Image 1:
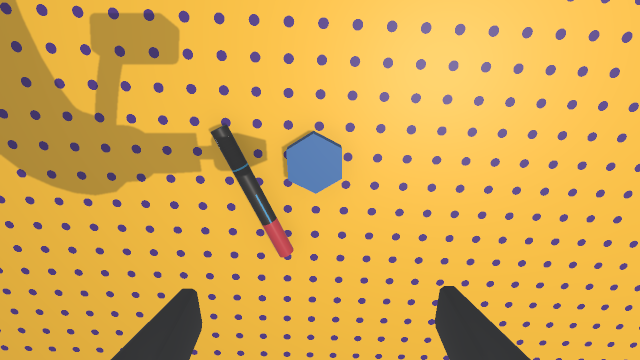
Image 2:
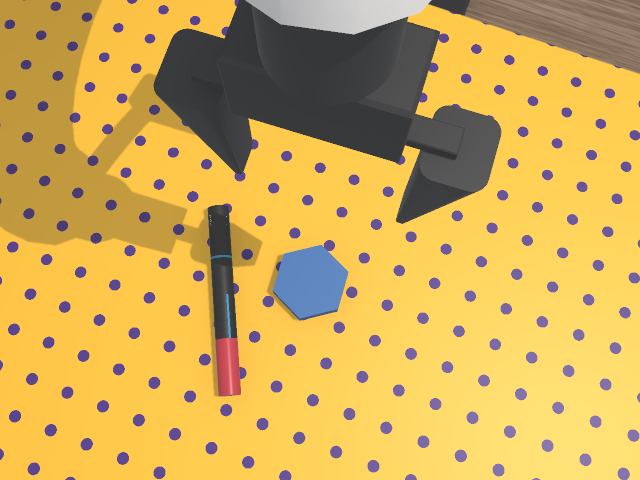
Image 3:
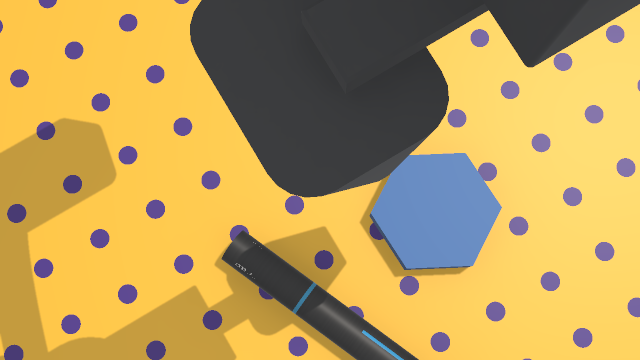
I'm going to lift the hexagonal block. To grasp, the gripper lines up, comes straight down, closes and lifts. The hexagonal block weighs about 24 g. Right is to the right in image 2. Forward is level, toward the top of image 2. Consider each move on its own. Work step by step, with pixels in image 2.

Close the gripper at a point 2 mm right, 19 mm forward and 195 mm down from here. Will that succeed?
Open fingertips: (273, 225) and (372, 256)
Their height above the table: 10 mm
Way in: clear.
The fingers overlap it by 3 mm from their tips.
They meet a corner or a slope.
That's too steep for friction to hold.
Answer: No

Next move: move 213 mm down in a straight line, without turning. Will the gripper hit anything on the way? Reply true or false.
Path of the gripper's tip: (323, 182) to (319, 270)
Height above the table: 205 mm to -8 mm
After 206 mm, a finger hits the table at (372, 275).
Answer: true

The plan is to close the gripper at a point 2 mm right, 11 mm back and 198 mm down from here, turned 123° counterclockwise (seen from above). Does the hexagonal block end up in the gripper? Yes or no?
Open fingertips: (308, 231) and (336, 330)
Their height above the table: 7 mm
Way in: clear.
The fingers overlap it by 5 mm from their tips.
Width at the pads: 49 mm
Once gripped, the pads press on it head-on.
Weight: about 24 g
Center of mass: (310, 282), 9 mm horizontally from the middle of where it's gripped
The pads can hold that.
Answer: Yes
